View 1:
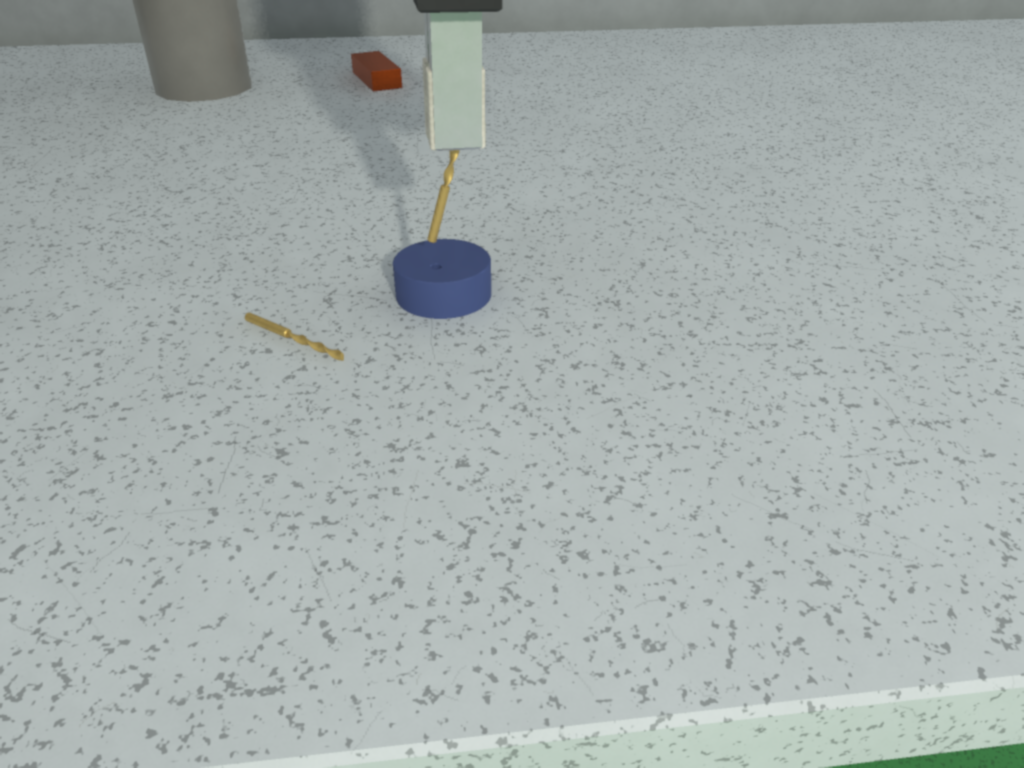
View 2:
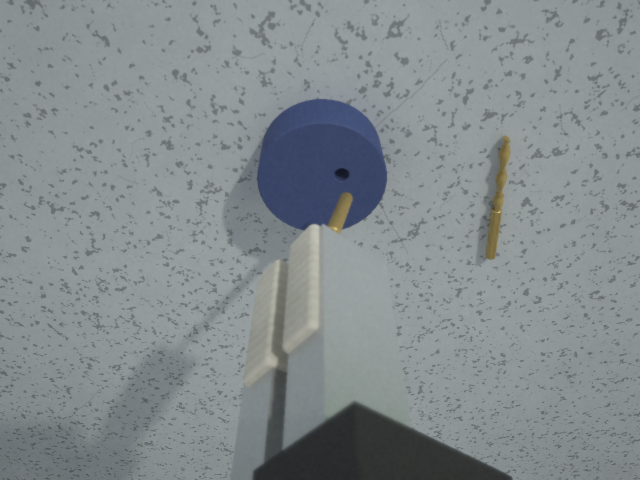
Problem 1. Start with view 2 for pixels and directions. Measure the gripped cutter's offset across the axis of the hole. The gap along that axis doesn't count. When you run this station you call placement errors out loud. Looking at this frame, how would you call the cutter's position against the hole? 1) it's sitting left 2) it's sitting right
2
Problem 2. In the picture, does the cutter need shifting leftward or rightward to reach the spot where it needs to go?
It needs shifting leftward.
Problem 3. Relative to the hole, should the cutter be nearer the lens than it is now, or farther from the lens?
Nearer
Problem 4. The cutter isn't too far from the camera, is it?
Yes, it is.
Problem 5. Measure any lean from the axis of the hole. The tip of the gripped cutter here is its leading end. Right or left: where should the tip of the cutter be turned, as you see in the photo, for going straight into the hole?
left
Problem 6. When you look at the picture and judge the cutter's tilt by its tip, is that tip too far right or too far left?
The tip is too far right.
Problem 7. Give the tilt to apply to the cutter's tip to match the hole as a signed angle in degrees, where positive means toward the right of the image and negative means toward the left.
-11°
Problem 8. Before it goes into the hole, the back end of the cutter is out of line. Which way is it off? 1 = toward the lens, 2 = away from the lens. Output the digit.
1
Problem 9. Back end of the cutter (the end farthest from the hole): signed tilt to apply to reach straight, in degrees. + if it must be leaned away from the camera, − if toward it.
12°
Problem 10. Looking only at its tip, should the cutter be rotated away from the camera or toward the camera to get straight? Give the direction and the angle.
Toward the camera, 12°
